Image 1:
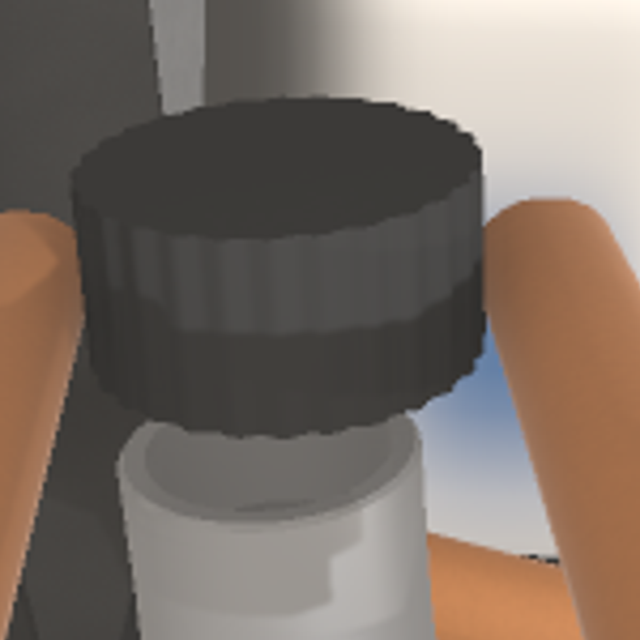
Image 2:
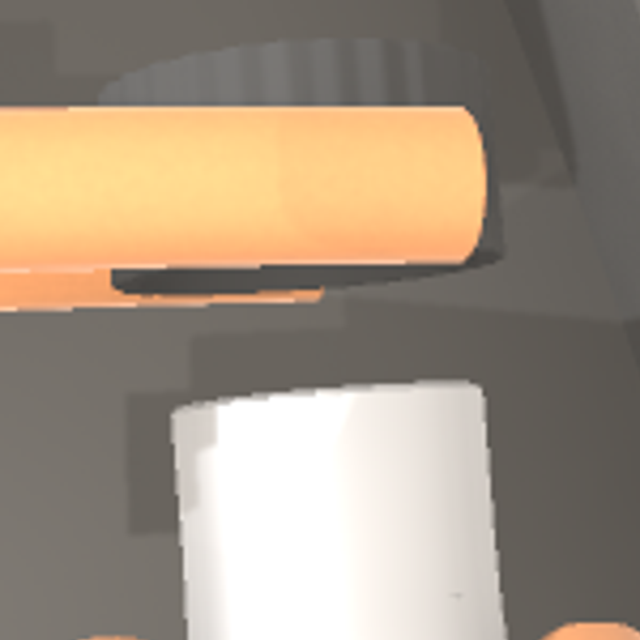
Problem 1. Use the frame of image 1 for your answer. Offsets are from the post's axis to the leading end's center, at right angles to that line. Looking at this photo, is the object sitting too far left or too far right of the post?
It's sitting too far right.
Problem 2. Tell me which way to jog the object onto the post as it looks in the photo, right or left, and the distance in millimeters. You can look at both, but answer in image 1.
Left, 2.2 millimeters
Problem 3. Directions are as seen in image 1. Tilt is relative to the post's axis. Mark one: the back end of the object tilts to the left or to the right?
right
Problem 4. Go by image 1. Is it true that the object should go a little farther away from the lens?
Yes
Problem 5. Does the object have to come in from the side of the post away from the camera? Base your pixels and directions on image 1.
No
